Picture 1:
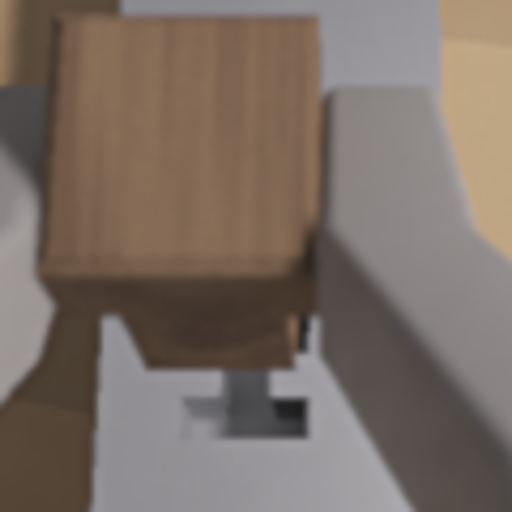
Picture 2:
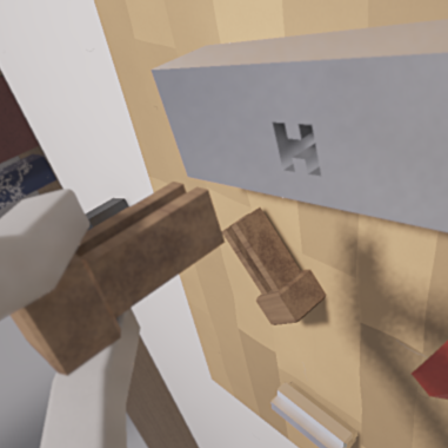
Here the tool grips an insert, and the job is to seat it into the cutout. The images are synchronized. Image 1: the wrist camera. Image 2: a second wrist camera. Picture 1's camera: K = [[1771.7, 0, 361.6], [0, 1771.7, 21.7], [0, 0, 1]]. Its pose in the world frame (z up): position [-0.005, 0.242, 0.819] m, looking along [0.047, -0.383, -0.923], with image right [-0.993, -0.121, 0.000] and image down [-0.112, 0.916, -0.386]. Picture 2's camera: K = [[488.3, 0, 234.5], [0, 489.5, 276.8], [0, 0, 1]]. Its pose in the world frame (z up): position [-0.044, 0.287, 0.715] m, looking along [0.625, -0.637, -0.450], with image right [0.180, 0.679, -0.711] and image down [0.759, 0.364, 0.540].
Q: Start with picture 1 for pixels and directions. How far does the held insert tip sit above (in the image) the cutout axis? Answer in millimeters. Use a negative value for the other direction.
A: 0.2
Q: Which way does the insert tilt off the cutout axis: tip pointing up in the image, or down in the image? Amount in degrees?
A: 0°
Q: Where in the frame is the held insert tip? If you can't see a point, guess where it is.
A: (223, 297)
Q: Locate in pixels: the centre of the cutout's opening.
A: (246, 375)
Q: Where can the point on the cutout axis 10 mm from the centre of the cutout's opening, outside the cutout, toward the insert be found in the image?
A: (240, 356)
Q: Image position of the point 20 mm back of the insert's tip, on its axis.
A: (206, 236)
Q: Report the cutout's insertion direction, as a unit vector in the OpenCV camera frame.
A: [0.00, 0.39, 0.92]
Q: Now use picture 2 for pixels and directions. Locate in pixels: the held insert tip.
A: (199, 211)
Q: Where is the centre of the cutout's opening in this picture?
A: (296, 148)
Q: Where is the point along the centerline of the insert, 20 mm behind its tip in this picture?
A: (127, 256)
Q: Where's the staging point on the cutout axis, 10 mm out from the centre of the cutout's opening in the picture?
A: (270, 165)
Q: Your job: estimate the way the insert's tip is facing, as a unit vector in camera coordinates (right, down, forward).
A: [0.71, -0.53, 0.45]
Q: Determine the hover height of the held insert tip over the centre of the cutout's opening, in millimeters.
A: 33.7
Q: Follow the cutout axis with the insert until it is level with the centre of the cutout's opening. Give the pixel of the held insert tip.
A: (295, 148)
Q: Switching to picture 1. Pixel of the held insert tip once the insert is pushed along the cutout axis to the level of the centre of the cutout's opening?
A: (246, 373)
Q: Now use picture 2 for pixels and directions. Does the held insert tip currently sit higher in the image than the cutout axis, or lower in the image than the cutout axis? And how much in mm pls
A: 0.1 mm higher
